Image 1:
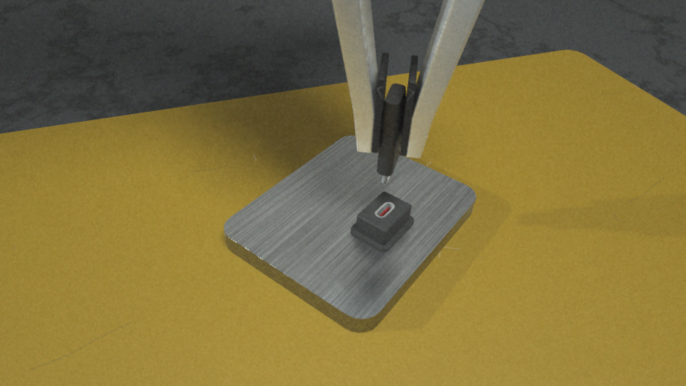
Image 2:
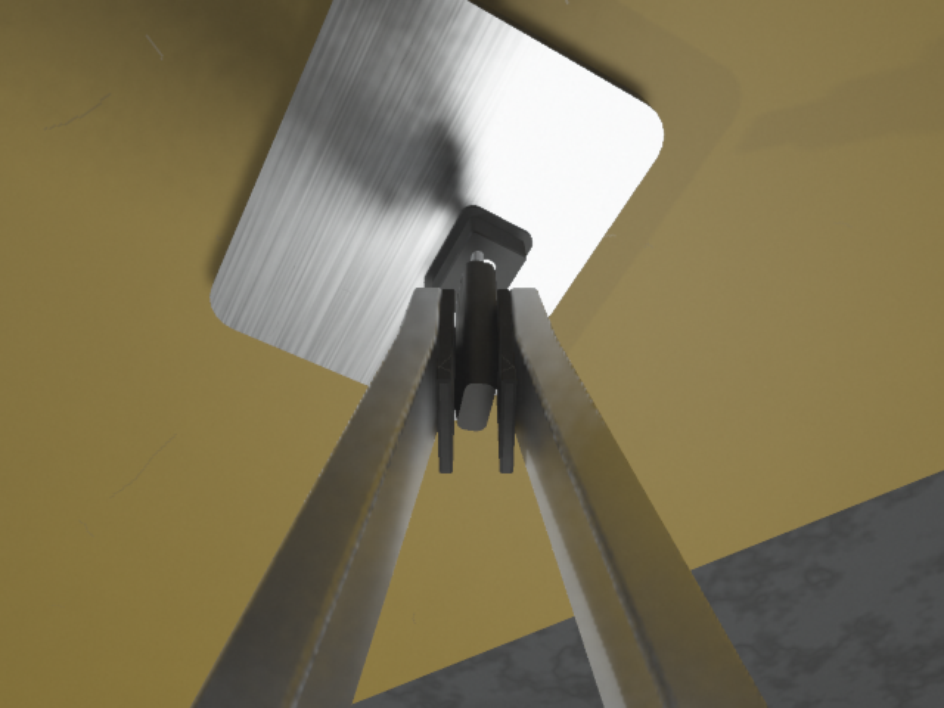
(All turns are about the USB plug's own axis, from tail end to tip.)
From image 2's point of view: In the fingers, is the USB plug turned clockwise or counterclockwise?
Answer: Clockwise

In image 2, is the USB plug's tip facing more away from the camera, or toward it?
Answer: Away
